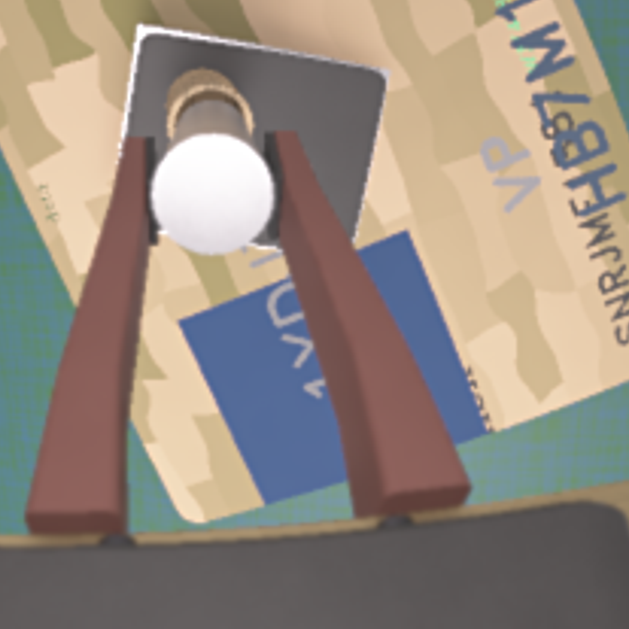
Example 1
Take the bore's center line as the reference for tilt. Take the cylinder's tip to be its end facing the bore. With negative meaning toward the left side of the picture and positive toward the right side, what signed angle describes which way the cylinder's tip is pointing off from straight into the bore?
+4°

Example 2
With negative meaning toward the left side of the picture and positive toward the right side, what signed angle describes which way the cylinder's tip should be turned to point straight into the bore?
-4°

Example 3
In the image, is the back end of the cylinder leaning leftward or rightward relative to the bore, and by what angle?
Leftward, 4°

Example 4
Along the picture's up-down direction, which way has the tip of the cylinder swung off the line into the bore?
Downward

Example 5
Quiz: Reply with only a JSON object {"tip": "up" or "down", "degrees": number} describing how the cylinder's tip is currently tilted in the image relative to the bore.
{"tip": "down", "degrees": 3}
